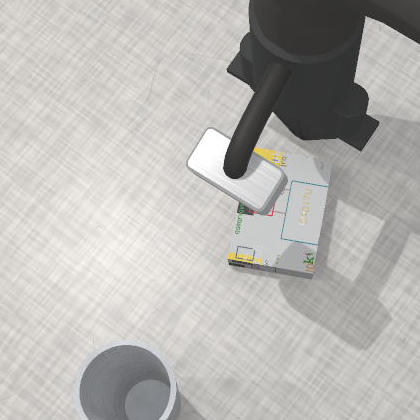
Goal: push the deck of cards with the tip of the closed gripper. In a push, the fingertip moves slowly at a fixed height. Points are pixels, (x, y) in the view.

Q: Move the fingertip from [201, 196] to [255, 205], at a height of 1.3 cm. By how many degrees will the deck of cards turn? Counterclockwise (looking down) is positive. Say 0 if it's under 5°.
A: 0
